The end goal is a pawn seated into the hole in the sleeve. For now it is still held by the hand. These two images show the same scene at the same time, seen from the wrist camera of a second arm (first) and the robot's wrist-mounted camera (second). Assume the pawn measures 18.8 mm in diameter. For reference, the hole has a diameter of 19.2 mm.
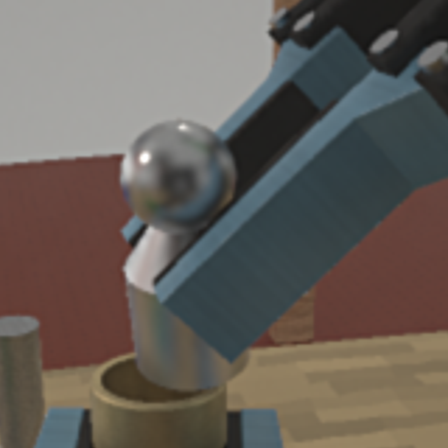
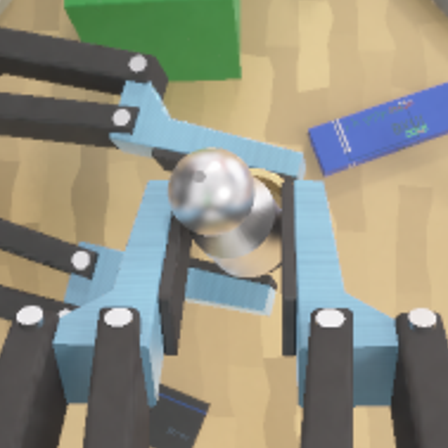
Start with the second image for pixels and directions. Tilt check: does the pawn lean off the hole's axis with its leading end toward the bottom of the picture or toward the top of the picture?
Down
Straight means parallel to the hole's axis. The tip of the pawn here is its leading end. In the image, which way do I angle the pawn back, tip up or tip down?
Tip up
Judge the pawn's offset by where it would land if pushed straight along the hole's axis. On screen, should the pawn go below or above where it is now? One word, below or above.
above
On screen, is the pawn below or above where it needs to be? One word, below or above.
below
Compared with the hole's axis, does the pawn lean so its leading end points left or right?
Right
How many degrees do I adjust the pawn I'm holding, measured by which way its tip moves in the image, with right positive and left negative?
-11°
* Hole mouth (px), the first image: (158, 377)
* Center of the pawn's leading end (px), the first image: (193, 357)
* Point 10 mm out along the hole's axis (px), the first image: (156, 320)
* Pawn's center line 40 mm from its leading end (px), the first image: (174, 131)
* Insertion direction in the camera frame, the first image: [0.00, 0.87, 0.49]
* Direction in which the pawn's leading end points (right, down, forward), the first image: [0.06, 0.75, 0.66]
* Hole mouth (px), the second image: (251, 215)
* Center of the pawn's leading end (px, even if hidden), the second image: (249, 238)
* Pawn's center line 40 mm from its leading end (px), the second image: (201, 178)
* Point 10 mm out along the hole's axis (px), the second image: (250, 206)
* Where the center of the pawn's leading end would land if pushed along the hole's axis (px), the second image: (250, 240)
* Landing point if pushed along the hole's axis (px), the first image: (193, 374)
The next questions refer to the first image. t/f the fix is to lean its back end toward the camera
false
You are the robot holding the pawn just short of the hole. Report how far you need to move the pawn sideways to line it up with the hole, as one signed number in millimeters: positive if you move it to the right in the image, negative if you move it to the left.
-6 mm
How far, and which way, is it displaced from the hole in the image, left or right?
6 mm right
